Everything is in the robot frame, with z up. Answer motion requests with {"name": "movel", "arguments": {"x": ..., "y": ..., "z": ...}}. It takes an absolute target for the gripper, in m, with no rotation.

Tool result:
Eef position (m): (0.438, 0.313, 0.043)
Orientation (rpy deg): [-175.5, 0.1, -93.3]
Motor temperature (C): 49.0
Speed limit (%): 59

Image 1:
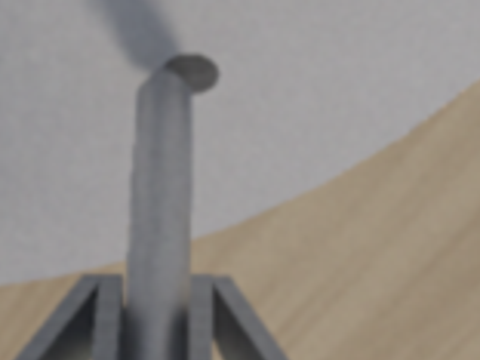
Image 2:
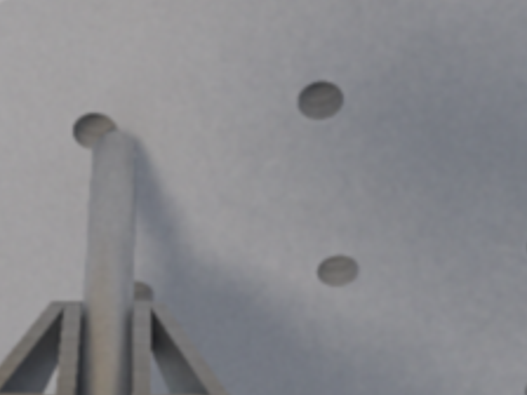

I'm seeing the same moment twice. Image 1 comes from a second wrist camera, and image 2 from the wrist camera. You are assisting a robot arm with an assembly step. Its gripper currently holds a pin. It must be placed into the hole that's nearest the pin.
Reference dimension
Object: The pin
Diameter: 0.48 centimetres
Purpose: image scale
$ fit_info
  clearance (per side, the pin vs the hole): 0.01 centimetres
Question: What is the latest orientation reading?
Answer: [-175.5, 0.1, -93.3]
